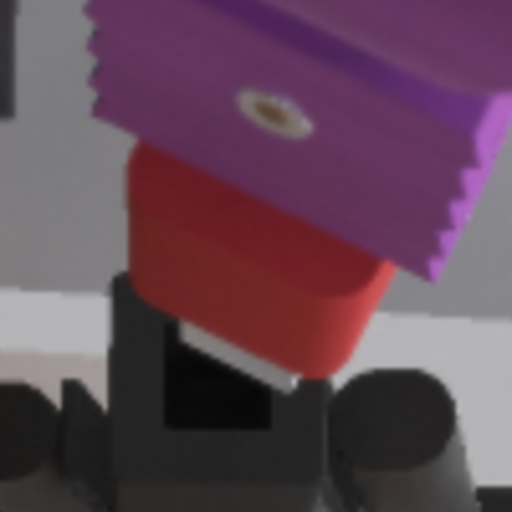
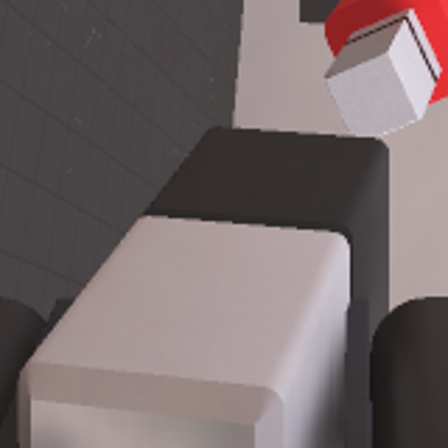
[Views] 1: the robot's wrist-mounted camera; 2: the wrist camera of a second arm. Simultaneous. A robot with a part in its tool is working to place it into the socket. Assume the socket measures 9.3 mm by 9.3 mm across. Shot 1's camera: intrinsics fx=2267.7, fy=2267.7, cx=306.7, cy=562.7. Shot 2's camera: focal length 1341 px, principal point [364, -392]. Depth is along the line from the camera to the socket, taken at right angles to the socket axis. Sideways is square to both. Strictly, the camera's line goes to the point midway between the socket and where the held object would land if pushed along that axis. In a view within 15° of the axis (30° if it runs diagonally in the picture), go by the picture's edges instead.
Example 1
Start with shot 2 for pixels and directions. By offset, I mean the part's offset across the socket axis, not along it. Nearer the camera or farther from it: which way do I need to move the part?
Farther from it.
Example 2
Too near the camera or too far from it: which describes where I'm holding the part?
Too near the camera.
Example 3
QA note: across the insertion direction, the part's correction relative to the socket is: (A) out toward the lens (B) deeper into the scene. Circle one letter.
B
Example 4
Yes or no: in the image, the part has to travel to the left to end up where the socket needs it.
Yes
